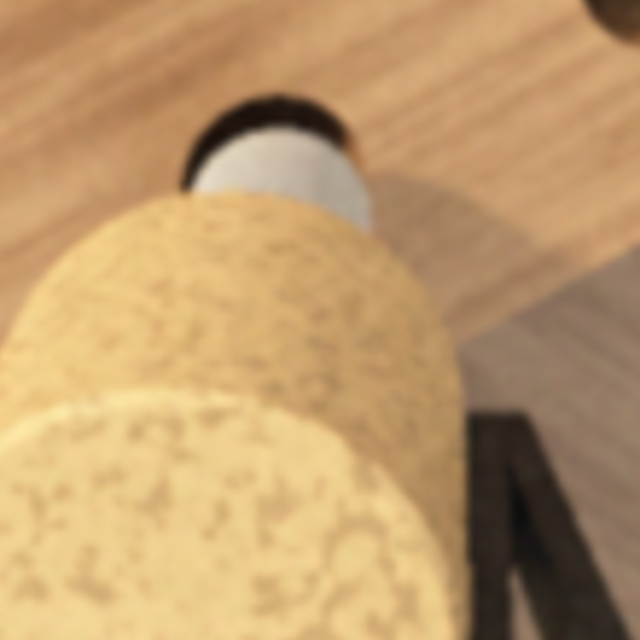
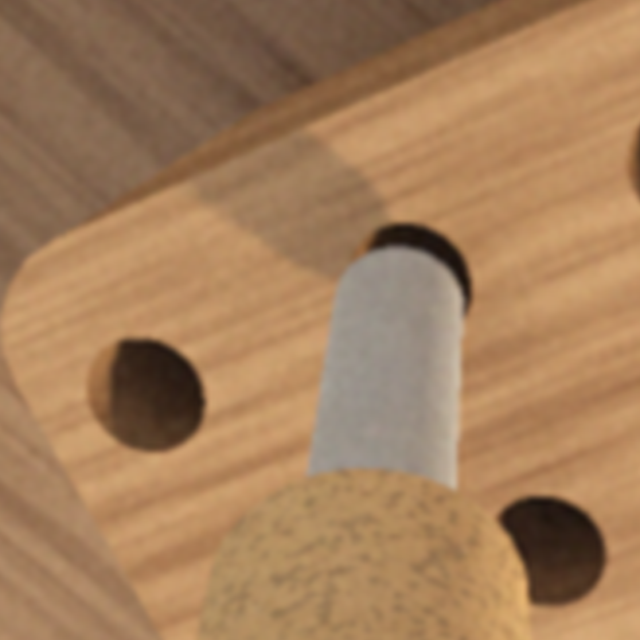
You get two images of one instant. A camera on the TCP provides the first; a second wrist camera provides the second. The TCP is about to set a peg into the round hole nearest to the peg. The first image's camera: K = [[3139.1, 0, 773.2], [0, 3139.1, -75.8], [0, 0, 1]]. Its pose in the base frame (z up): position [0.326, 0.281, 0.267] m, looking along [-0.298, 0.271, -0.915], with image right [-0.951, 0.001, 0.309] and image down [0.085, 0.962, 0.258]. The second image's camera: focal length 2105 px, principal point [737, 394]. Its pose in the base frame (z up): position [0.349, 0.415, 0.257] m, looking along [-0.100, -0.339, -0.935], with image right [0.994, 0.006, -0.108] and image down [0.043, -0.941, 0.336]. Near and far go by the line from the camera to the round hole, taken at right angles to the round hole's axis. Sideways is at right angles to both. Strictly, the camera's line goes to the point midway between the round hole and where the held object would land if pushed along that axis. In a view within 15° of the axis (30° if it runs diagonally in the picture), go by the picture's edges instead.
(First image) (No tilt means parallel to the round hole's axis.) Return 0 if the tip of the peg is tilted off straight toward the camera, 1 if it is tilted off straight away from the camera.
1
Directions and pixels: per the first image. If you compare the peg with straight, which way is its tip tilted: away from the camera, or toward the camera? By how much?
Away from the camera, 13 degrees
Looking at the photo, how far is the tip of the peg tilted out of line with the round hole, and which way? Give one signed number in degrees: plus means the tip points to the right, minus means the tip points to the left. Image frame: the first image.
7°
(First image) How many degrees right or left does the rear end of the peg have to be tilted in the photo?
7° right.
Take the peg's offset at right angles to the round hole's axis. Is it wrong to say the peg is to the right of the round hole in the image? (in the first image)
Yes
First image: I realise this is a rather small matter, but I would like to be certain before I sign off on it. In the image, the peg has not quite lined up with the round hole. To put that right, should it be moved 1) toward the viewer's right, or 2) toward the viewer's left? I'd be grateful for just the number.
1
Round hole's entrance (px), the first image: [273, 181]
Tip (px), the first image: [279, 220]
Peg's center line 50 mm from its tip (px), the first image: [229, 422]
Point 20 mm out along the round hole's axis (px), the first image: [326, 287]
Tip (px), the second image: [398, 305]
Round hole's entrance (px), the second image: [409, 284]
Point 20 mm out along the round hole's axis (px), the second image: [352, 349]
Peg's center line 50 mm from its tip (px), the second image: [368, 611]
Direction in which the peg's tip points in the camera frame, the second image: [-0.10, -0.49, 0.87]
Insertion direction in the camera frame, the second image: [0.11, -0.34, 0.94]
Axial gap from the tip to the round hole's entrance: 7.2 mm
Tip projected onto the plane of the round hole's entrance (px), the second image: [417, 283]
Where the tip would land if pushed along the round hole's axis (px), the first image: [262, 183]
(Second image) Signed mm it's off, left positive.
-0.8 mm
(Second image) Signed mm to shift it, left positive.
0.8 mm
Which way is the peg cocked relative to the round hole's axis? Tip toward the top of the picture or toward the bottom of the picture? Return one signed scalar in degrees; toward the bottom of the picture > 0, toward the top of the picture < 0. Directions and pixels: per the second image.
-9
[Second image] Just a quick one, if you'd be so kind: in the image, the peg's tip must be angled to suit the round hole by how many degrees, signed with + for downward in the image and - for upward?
+9°
